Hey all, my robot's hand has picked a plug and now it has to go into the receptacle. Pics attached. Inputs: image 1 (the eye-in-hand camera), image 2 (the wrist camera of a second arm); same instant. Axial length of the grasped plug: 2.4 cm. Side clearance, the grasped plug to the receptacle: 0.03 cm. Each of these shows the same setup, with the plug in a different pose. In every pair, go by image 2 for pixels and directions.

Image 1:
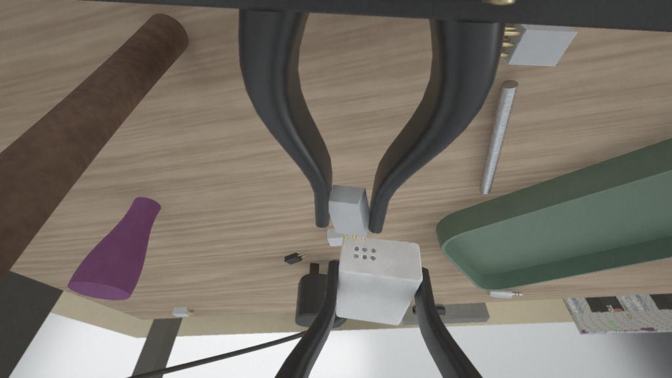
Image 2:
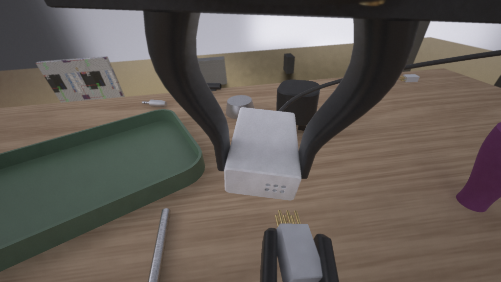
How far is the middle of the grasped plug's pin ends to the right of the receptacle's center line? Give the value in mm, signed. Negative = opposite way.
4
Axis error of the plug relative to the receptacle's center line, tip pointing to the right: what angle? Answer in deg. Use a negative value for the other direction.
-13
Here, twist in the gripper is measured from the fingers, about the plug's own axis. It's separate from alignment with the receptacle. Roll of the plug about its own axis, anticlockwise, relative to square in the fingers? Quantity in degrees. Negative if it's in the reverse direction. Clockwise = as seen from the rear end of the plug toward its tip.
-13
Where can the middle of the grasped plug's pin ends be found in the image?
(285, 213)
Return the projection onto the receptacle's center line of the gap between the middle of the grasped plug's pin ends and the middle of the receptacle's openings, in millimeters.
11

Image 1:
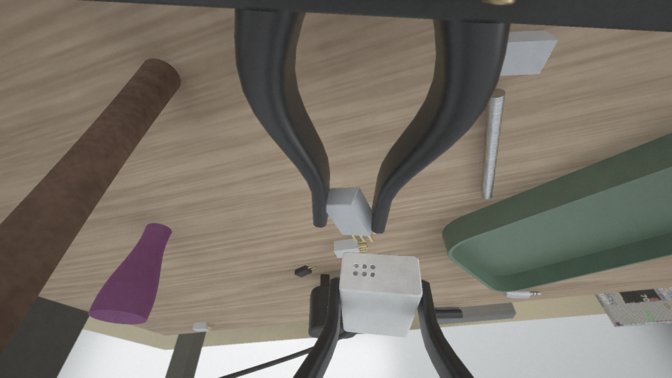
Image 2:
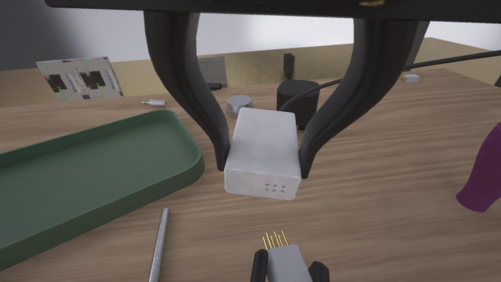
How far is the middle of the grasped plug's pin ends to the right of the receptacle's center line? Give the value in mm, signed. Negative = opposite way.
0
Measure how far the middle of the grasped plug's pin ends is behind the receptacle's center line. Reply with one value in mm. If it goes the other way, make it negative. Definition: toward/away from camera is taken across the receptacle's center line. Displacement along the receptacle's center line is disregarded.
4
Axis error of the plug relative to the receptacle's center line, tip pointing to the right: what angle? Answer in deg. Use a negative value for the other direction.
-21
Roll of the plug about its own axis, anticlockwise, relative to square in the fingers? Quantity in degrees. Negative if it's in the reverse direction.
-15
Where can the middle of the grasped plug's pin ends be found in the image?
(273, 234)
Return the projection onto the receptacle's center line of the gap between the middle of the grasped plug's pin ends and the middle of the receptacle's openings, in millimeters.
19

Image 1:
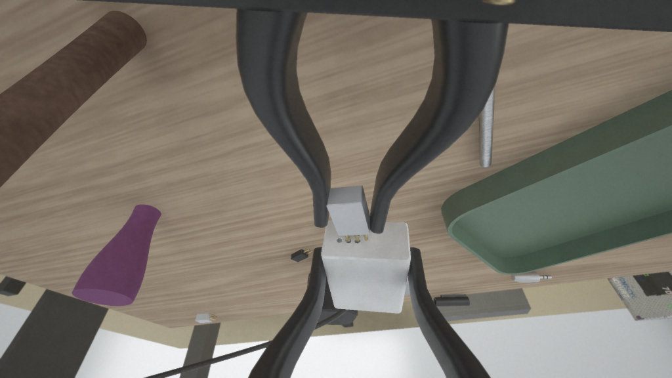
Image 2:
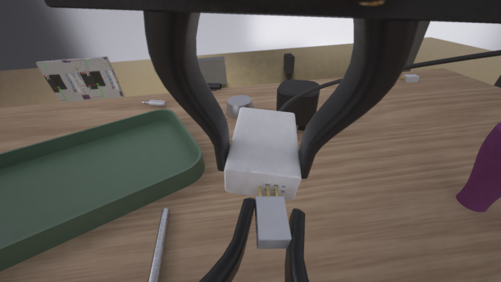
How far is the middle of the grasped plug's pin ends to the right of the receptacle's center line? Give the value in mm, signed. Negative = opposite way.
-4
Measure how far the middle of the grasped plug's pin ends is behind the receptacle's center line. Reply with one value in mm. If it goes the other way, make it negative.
-1
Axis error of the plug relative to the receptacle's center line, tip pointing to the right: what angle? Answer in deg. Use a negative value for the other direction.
-8
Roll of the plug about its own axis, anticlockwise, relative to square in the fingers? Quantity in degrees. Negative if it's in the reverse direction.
0
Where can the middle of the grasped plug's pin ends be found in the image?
(267, 189)
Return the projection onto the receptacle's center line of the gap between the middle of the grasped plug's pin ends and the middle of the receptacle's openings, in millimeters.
1

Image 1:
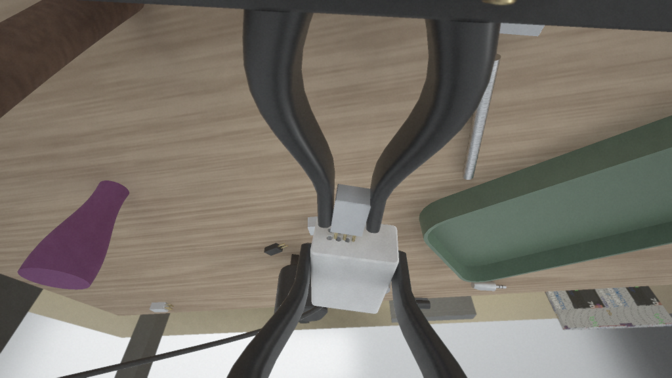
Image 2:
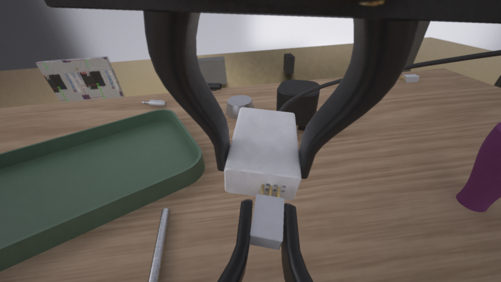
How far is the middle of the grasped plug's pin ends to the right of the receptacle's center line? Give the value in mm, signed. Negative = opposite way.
-2
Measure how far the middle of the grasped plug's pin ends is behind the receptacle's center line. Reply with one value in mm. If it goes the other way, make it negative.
0
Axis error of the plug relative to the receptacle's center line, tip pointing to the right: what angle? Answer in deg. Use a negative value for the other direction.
3
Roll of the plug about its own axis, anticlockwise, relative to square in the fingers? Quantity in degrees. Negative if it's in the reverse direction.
0
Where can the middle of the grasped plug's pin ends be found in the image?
(270, 188)
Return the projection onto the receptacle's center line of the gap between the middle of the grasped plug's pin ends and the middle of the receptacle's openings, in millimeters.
1

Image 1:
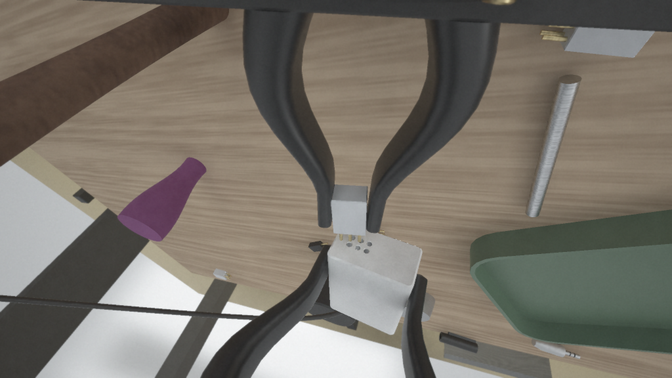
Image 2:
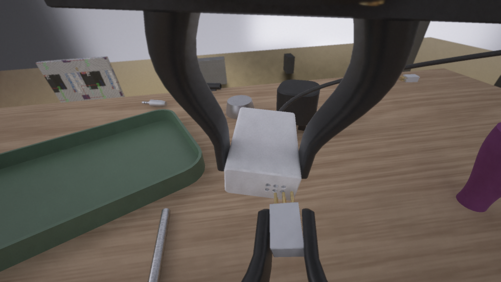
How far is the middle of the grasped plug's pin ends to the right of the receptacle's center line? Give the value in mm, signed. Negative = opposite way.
4
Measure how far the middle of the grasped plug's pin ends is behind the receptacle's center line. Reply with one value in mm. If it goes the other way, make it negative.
1
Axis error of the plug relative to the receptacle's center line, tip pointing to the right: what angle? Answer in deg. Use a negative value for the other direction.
-3
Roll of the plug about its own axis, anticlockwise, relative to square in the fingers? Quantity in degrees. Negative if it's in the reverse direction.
-1
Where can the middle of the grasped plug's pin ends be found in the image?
(283, 195)
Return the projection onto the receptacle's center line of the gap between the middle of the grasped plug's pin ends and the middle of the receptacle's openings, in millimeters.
3

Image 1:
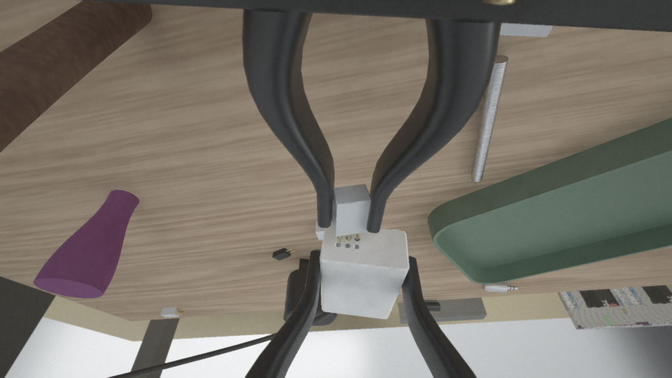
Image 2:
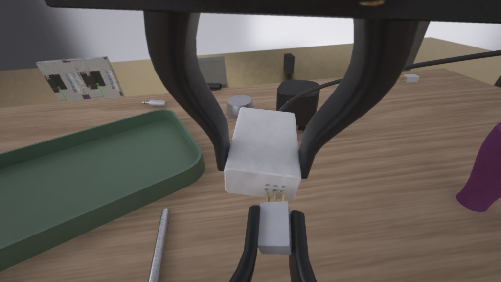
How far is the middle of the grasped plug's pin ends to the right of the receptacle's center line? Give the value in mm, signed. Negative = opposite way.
0
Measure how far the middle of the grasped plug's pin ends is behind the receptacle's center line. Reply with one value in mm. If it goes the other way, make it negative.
1
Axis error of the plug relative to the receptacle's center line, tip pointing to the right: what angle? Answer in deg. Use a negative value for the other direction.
0
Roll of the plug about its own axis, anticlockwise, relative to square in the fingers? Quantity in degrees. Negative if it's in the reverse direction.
18
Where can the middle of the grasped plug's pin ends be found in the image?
(275, 194)
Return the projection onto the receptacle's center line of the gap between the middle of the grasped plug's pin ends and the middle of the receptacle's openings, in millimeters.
2
